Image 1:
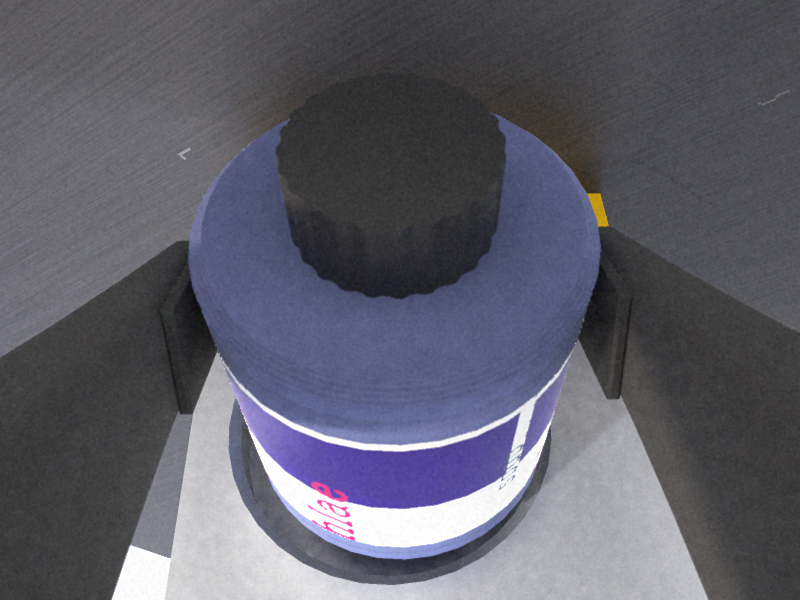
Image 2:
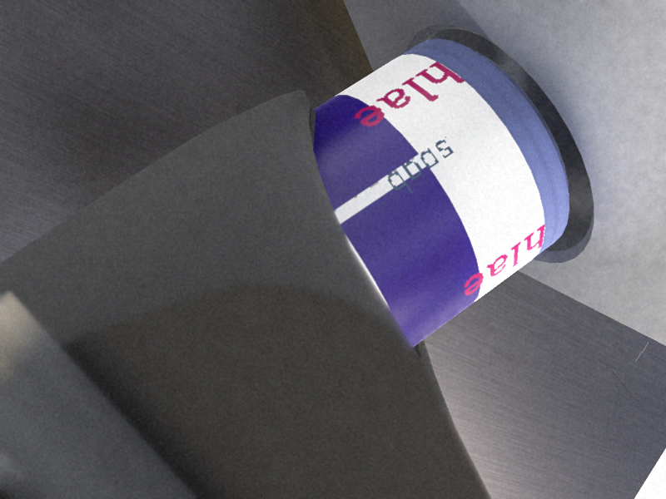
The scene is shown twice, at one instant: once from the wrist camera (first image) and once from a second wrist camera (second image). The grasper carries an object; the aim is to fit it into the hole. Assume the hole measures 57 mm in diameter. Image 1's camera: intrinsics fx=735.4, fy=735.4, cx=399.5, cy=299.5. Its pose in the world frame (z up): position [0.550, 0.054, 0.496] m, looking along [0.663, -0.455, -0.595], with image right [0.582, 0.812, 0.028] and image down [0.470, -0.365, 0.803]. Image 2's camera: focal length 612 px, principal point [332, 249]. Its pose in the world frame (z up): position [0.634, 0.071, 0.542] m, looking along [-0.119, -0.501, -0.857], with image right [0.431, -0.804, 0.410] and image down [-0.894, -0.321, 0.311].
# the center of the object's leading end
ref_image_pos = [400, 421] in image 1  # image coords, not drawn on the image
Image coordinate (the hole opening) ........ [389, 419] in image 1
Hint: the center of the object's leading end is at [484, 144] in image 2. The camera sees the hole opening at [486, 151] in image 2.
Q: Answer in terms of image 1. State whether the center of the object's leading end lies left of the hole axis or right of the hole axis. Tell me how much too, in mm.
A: Right, 2 mm

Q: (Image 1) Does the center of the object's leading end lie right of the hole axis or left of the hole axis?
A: Right

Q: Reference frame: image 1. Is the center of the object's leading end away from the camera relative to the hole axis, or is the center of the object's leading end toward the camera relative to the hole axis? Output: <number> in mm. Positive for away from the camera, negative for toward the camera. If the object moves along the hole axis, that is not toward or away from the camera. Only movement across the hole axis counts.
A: -1

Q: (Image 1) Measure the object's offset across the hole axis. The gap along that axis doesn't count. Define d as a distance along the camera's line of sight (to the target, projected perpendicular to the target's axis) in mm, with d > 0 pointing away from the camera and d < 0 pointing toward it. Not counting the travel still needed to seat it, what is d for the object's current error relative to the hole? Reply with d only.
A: -1

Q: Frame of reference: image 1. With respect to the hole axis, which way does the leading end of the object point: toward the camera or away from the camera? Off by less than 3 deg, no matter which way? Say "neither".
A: neither

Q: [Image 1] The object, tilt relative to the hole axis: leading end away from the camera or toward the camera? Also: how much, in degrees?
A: 0 deg

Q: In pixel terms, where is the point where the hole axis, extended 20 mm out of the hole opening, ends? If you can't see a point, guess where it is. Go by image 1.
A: [386, 364]

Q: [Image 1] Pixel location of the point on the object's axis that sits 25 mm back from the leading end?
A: [398, 350]

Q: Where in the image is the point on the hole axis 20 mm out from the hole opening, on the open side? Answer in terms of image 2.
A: [416, 199]

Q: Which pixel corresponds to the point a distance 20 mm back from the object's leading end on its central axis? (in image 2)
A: [414, 192]

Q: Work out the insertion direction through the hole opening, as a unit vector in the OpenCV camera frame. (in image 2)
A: [0.81, -0.55, 0.19]

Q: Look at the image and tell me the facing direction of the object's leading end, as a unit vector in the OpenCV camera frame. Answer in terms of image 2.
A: [0.81, -0.55, 0.19]

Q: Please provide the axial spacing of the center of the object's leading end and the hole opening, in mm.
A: 0 mm

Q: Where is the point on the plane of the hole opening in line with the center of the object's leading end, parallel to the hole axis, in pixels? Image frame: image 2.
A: [485, 144]

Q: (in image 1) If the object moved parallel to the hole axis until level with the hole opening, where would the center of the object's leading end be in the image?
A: [400, 421]
